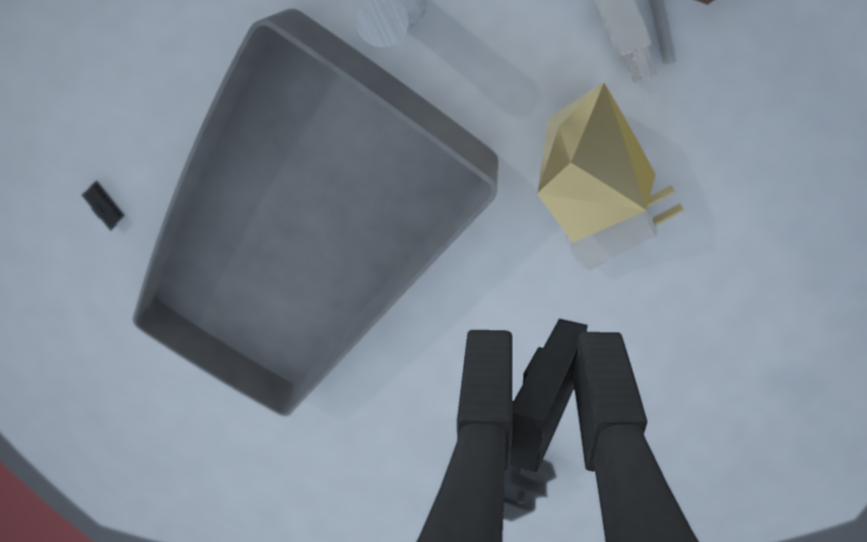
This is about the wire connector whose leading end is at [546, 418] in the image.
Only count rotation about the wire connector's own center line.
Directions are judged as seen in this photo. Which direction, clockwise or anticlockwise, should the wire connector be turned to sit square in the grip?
anticlockwise
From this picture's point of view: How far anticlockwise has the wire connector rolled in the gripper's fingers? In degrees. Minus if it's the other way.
-21
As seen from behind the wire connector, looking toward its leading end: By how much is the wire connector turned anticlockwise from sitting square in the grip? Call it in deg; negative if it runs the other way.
-21
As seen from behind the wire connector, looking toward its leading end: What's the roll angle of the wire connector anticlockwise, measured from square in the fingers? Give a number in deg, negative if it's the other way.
-21
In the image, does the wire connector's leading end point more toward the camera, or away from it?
away
